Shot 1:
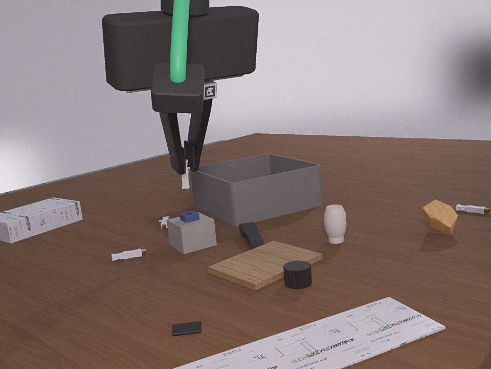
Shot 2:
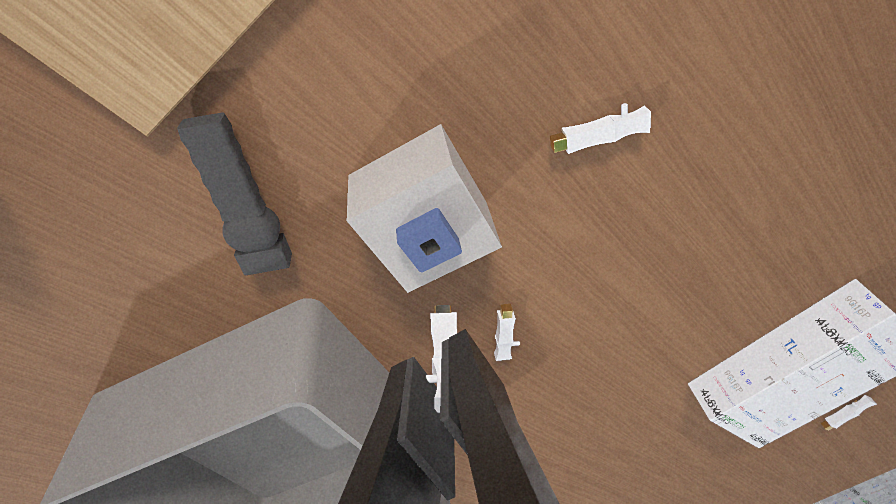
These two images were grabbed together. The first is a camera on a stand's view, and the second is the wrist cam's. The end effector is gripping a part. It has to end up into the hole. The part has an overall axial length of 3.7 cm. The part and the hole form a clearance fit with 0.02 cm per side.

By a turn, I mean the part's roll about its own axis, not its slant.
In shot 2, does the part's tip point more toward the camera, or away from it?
Away
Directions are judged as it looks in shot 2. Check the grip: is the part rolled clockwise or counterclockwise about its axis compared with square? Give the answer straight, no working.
Clockwise
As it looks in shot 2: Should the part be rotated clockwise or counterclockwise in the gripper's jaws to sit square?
Counterclockwise
